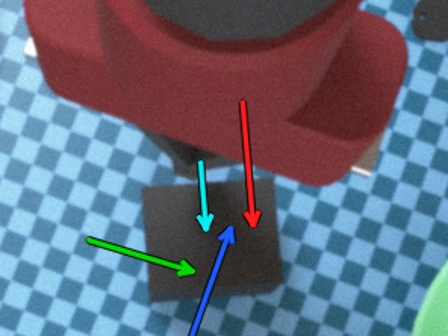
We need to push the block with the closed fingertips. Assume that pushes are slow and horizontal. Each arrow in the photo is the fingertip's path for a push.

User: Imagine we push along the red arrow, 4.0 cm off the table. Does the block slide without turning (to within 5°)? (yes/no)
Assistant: no
